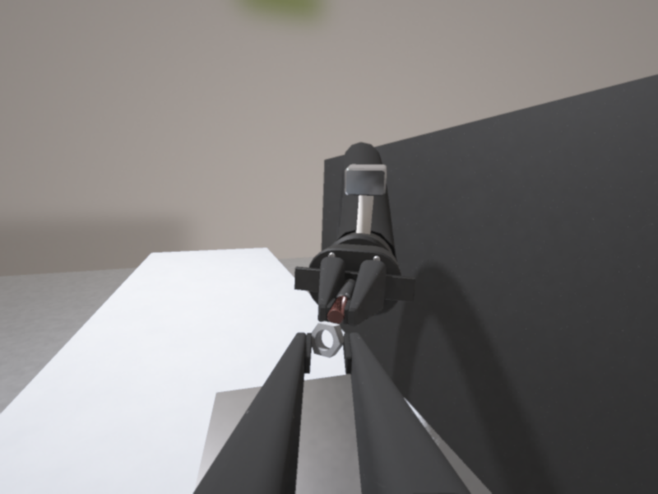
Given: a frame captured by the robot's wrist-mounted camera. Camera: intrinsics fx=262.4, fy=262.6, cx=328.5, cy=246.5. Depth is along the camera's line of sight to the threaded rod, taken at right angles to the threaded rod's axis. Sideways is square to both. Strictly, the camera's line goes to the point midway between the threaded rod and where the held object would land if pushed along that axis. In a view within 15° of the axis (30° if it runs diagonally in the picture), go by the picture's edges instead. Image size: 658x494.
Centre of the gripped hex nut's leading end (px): (330, 337)
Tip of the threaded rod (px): (335, 317)
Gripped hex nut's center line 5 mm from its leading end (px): (325, 339)
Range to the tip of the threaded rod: 13.2 cm
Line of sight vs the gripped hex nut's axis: 26°
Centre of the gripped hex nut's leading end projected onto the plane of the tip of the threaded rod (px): (335, 326)
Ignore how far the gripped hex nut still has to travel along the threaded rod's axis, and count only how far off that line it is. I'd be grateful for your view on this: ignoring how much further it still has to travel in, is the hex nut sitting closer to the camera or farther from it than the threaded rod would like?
farther
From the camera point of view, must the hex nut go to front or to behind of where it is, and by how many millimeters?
To front, 4 mm
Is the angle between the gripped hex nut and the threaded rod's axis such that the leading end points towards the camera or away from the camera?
Away
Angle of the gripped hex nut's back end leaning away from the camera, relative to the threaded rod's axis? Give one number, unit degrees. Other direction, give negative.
-9
